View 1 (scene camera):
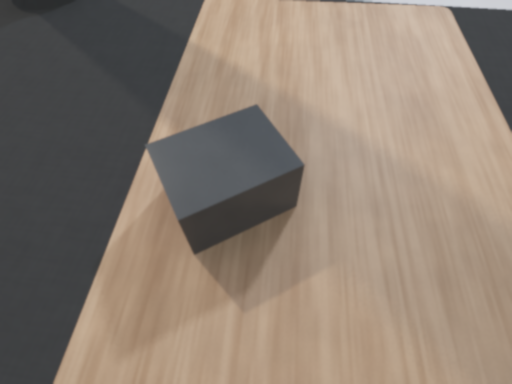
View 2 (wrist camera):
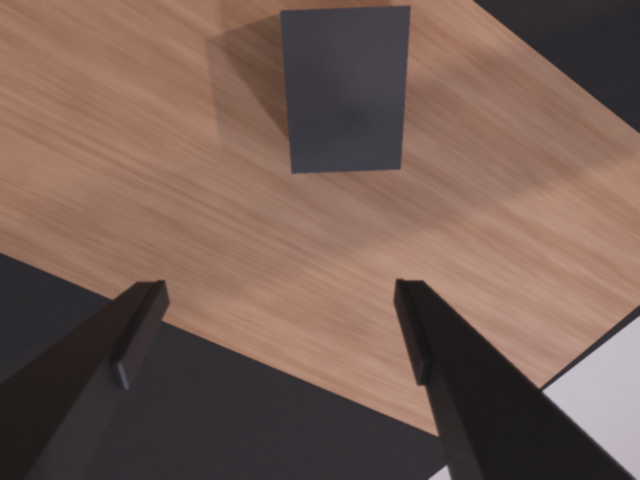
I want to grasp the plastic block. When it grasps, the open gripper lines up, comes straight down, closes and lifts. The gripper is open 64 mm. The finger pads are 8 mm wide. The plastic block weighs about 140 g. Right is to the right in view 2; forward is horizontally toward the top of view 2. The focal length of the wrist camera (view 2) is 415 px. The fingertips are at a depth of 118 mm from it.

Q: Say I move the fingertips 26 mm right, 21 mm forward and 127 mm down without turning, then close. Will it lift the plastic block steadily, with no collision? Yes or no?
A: Yes

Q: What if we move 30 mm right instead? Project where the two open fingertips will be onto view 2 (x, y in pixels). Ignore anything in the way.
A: [273, 290] and [497, 288]

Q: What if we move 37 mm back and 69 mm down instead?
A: [226, 269] and [362, 269]
